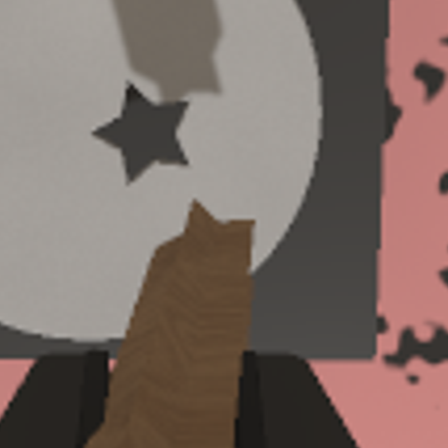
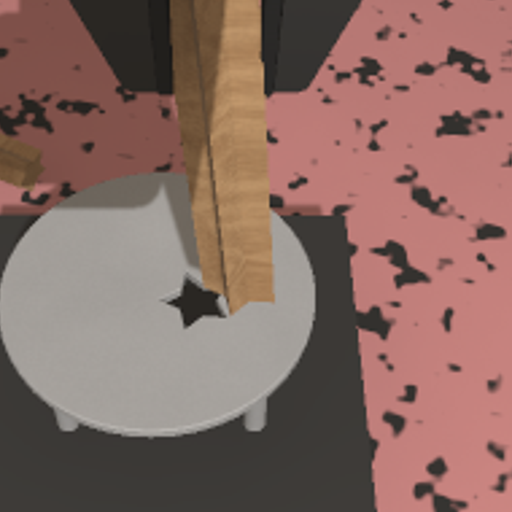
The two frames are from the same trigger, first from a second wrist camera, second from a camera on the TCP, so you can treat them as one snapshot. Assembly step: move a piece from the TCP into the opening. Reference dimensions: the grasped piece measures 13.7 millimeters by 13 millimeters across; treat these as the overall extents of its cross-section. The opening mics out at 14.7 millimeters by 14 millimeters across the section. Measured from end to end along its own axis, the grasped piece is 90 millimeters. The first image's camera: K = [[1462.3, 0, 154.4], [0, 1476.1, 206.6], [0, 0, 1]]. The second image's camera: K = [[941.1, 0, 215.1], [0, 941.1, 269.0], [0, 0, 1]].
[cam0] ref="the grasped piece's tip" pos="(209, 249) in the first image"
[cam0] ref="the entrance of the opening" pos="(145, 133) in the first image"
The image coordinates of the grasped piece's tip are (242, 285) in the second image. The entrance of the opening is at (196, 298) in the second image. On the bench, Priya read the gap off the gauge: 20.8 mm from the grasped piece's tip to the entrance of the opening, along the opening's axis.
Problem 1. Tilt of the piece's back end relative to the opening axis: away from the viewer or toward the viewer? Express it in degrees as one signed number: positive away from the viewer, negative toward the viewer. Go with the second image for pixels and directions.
-0.4
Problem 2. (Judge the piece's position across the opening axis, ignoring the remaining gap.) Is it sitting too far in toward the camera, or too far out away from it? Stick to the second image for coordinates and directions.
Too far in toward the camera
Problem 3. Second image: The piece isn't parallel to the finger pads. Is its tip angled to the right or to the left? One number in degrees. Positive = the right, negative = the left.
+4.4
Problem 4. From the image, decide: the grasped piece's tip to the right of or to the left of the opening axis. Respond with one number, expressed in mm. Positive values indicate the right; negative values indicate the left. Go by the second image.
+8.9
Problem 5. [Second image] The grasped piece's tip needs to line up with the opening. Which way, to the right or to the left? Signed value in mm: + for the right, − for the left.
-8.9
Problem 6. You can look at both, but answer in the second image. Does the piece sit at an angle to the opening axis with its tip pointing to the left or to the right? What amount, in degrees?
Right, 4.4 degrees
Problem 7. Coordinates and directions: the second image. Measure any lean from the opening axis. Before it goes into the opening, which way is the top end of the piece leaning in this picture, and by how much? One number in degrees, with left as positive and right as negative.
4.4°
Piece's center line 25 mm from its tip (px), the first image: (198, 306)
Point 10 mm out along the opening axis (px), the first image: (143, 146)
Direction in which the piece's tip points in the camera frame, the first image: [0.09, -0.23, 0.97]
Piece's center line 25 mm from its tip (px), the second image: (233, 196)
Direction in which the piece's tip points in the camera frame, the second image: [0.08, 0.59, 0.80]
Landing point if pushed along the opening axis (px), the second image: (239, 345)
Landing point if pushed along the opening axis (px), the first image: (206, 212)
